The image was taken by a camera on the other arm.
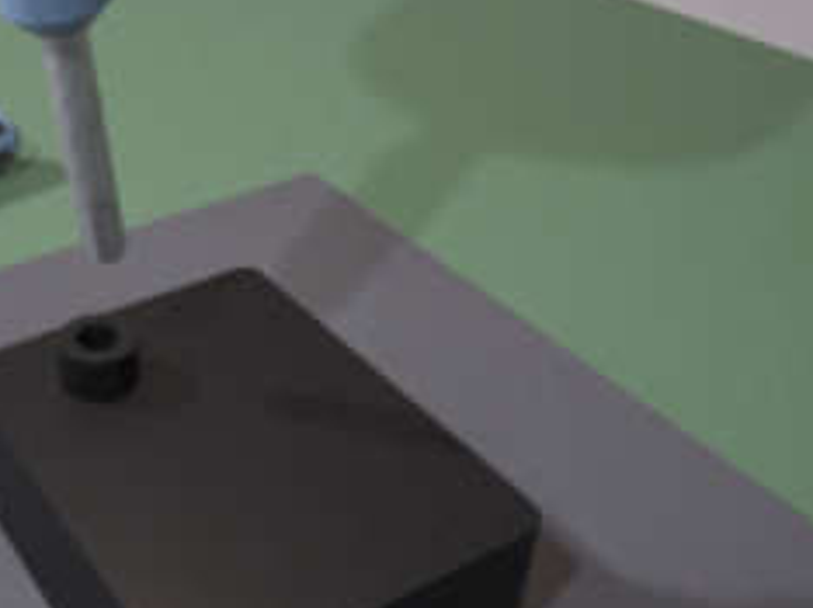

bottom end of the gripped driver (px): [106, 254]
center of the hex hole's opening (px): [97, 337]
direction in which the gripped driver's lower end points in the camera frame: [0.14, 0.82, 0.56]
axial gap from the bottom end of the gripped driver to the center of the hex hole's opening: 14 mm
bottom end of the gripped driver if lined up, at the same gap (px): [93, 258]
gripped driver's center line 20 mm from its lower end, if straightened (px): [100, 126]
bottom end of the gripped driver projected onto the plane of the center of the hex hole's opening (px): [109, 332]
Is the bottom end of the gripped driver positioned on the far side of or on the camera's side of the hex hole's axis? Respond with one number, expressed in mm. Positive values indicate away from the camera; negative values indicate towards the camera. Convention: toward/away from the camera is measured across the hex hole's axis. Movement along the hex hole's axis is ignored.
1
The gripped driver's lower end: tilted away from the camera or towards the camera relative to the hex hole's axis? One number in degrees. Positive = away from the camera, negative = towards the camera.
1
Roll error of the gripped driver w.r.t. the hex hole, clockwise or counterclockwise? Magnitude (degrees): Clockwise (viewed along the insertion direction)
Can't tell exactly from this view: probably between 7 deg clockwise and 25 deg counterclockwise. I'd look again from closer, or from another side.
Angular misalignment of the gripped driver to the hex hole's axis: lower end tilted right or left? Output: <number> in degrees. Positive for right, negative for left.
7
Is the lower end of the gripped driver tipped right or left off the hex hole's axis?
right
